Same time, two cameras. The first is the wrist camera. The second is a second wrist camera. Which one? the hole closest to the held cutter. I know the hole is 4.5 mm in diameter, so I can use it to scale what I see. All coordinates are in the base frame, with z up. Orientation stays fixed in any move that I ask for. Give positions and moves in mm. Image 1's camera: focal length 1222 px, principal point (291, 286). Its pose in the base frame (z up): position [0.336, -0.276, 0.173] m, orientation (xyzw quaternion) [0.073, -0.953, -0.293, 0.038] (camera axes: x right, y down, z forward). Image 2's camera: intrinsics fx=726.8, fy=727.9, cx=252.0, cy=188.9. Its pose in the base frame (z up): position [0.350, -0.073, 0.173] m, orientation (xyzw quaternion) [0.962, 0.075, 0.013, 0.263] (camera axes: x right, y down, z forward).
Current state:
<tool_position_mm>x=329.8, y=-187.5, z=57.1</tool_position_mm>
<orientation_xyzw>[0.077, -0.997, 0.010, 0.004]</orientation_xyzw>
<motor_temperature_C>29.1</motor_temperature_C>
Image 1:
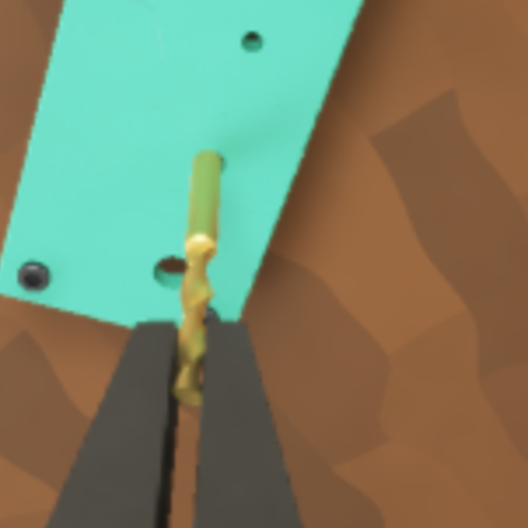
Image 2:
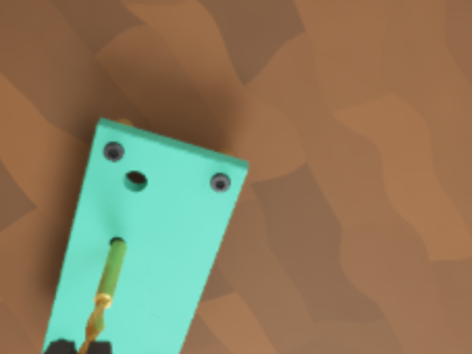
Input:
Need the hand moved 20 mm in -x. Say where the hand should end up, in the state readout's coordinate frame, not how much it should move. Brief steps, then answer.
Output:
Now at x=329.8, y=-187.5, z=57.1
Move by x=-20.0, y=0.0, z=0.0
x: 329.8 - 20.0 = 309.8
y: -187.5 + 0.0 = -187.5
z: 57.1 + 0.0 = 57.1
So: x=309.8, y=-187.5, z=57.1
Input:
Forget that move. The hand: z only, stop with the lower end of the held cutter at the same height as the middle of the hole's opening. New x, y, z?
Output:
x=329.8, y=-187.5, z=56.9
